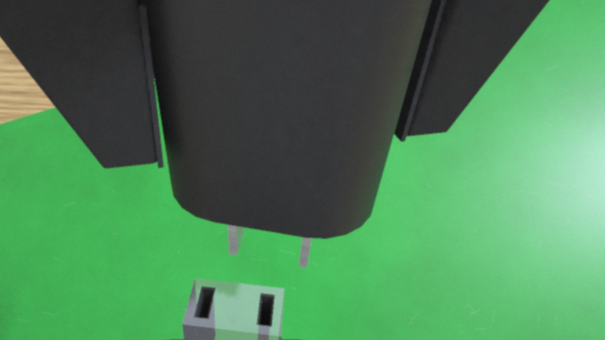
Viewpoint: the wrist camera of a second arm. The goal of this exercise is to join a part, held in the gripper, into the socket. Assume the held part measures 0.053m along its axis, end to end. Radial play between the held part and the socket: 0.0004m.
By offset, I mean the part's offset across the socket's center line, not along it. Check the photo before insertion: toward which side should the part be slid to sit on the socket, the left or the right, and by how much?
The left, 6.4 mm
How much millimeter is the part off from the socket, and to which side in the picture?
6.4 mm to the right
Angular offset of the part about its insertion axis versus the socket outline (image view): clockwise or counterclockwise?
clockwise
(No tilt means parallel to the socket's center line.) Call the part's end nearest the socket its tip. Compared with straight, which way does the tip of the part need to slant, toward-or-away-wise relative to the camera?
Toward the camera
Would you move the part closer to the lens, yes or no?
Yes
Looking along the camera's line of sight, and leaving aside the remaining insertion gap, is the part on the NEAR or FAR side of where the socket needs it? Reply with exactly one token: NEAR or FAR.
FAR
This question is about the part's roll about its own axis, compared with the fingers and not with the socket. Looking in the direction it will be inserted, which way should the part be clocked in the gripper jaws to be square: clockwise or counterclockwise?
Counterclockwise
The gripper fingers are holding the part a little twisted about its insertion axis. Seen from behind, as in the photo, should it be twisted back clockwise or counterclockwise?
Counterclockwise
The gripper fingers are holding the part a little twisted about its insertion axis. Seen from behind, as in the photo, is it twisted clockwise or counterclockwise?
Clockwise
